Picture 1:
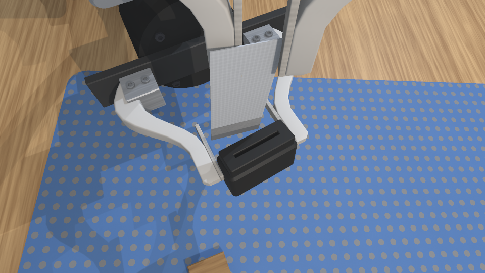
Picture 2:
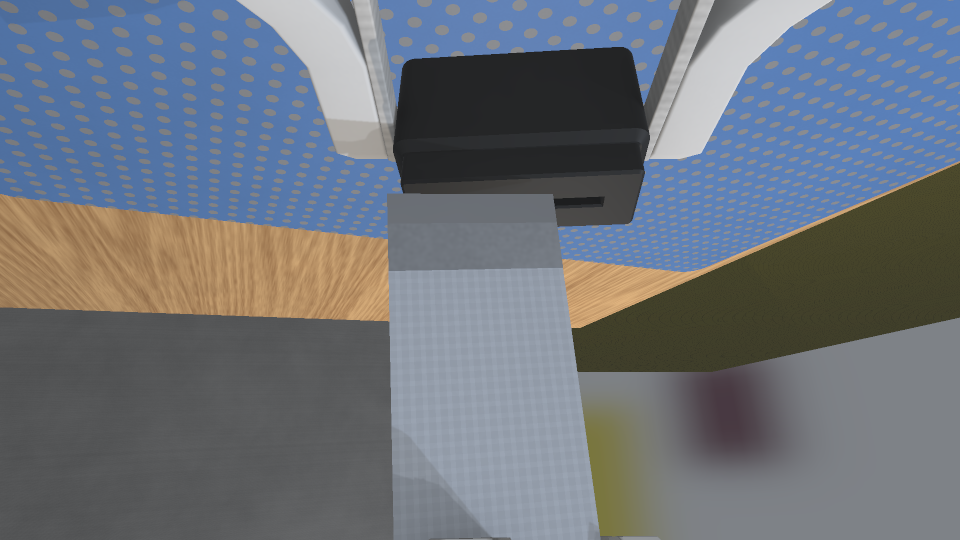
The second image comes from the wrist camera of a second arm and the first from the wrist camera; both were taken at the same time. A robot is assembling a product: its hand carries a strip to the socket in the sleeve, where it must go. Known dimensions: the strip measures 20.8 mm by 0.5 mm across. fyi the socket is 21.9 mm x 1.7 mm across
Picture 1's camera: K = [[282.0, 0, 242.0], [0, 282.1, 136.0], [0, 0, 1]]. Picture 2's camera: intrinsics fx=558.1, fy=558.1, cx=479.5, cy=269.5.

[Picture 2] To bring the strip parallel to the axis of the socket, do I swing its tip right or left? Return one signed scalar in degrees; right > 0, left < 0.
4
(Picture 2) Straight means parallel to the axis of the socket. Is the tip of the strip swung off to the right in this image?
No.
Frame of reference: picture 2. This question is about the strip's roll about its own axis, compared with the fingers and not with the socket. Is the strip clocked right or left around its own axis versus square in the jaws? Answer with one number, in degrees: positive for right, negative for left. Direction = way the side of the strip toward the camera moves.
-17
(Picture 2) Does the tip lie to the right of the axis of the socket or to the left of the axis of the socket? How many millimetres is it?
Left, 6 mm
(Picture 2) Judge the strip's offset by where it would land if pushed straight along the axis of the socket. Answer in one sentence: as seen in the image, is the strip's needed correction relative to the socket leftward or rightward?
Its needed correction is rightward.
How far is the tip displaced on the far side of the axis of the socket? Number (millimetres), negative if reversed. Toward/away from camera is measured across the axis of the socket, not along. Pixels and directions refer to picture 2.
-7
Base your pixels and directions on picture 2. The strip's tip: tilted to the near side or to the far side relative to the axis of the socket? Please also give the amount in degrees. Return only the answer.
Near side, 11°
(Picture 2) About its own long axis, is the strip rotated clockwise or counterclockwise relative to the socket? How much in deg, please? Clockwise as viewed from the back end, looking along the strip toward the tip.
Clockwise, 12°
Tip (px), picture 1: (235, 133)
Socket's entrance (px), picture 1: (256, 144)
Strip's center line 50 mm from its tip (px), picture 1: (248, 50)
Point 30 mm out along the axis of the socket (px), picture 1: (255, 97)
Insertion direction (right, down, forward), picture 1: [0.06, 0.55, 0.84]
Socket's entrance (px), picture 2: (521, 205)
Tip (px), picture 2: (471, 194)
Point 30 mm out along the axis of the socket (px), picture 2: (530, 421)
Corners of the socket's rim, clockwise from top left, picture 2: (441, 204), (602, 197), (601, 205), (443, 212)
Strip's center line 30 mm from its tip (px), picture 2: (492, 446)
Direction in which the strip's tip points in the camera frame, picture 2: [-0.08, -0.93, 0.36]
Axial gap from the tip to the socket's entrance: 4 mm
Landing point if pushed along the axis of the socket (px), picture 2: (472, 172)
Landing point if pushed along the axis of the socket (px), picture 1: (235, 138)
